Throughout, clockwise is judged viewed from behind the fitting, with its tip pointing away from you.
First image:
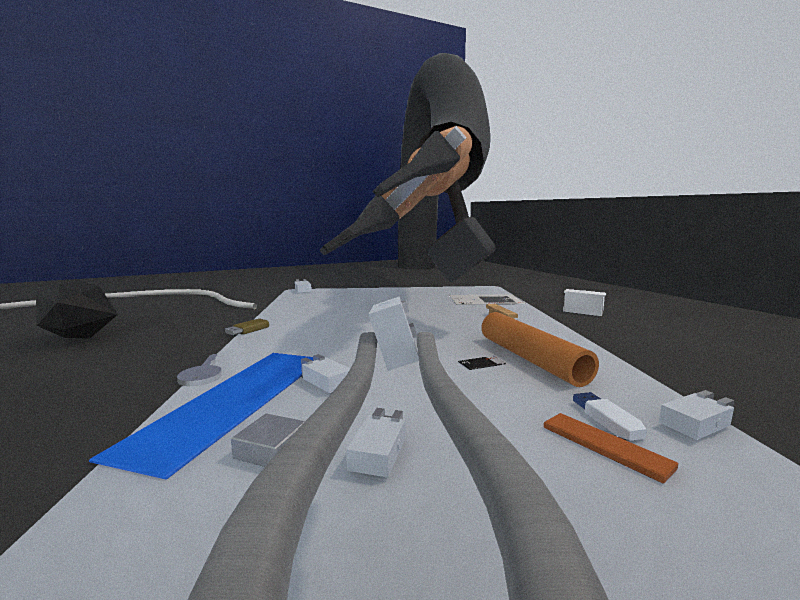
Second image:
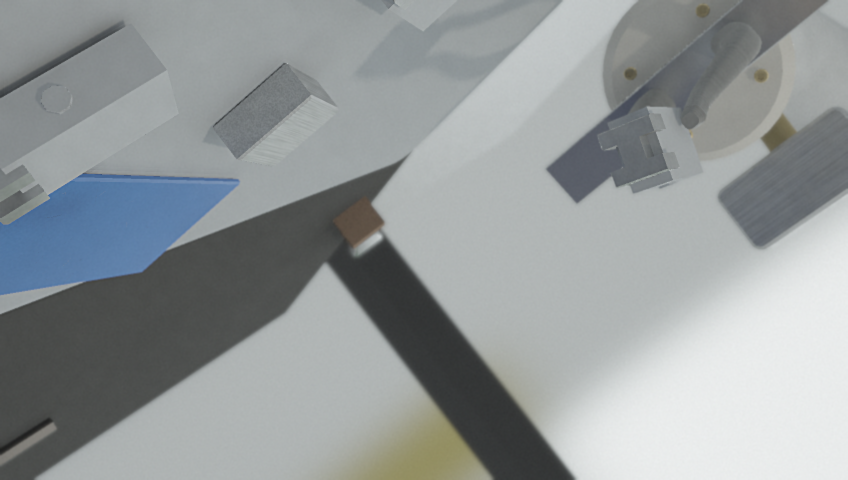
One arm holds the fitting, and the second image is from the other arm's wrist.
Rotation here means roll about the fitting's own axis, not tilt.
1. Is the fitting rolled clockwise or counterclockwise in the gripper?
counterclockwise
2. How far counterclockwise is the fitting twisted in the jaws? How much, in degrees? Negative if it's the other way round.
18.2
